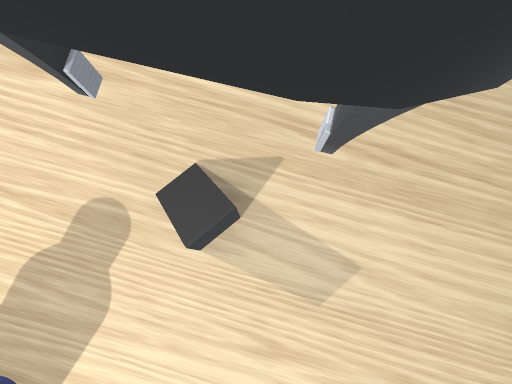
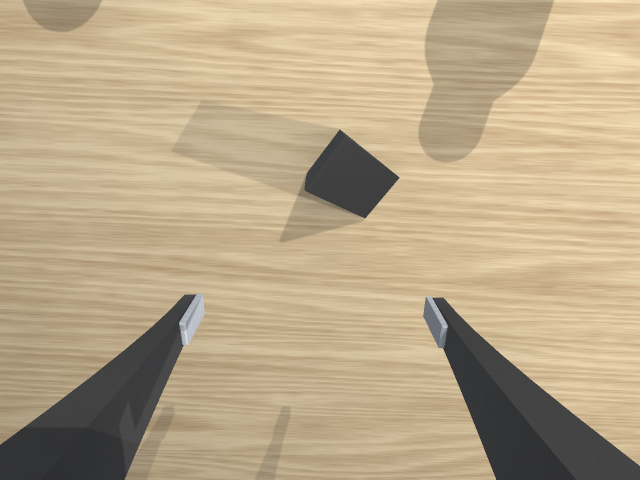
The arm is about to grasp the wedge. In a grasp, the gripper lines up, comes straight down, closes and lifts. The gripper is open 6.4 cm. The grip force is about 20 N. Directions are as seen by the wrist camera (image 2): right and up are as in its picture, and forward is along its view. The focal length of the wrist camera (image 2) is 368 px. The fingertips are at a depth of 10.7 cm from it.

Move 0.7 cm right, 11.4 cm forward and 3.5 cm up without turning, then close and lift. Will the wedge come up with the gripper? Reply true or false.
false

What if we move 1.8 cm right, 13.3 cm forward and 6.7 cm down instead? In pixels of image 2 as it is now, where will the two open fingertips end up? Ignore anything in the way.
(295, 371) and (393, 371)

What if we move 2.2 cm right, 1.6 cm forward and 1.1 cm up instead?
(284, 263) and (474, 265)

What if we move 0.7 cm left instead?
(178, 301) and (398, 304)

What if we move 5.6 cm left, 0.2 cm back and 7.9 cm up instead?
(6, 25) and (232, 30)

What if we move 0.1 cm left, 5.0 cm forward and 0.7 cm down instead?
(238, 299) and (388, 301)

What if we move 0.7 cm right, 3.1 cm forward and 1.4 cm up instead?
(249, 251) and (420, 253)

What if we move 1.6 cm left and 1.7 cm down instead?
(147, 362) and (367, 365)

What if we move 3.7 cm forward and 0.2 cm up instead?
(232, 282) and (396, 284)
